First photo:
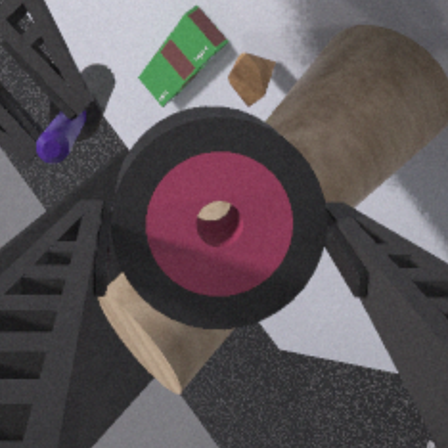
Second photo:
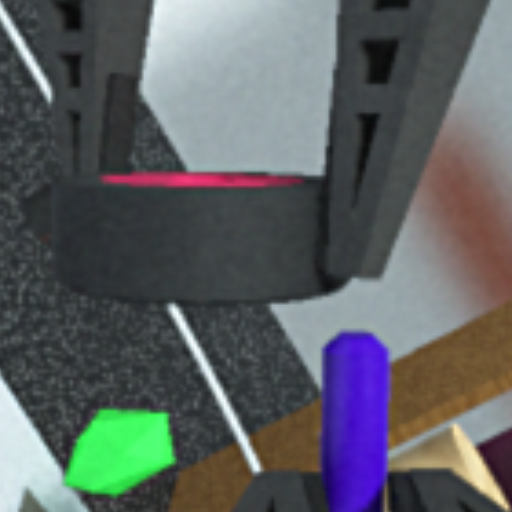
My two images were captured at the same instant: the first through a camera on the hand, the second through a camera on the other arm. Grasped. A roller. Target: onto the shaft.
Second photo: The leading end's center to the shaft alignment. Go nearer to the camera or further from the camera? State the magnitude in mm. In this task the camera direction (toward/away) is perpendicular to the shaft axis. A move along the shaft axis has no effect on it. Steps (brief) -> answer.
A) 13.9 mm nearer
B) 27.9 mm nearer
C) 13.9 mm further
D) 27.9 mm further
The second photo: leading end at [201, 281], shaft at [356, 334]
The first photo: leading end at [210, 200], shaft at [51, 149]
Let g be the gap along the axis, d the offset away from the second photo's camera, and s the offset to the right in the second photo
s ≈ -17.5 mm
In the second photo it looks 6.0 mm out along the axis: 0.98 g + 0.2 d + 0.02 s = 6.0
In the first photo it looks 31.7 mm across the axis (right is positive): 0.96 d - 0.28 s = 31.7
Solving: g = 0.8 mm, d = 27.9 mm
So: B
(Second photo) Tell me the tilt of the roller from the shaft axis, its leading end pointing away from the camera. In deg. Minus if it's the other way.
0
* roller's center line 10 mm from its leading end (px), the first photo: [217, 218]
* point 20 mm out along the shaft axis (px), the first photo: [31, 178]
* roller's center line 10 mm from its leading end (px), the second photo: [201, 202]
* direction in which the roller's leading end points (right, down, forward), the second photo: [-0.01, 1.00, 0.07]
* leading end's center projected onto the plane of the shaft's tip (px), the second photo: [201, 286]
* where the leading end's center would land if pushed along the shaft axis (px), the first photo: [210, 198]
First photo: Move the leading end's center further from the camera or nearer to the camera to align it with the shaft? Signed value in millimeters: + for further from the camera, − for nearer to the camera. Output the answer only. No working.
-8.0
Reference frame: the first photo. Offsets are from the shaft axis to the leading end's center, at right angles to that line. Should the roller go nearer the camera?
Yes
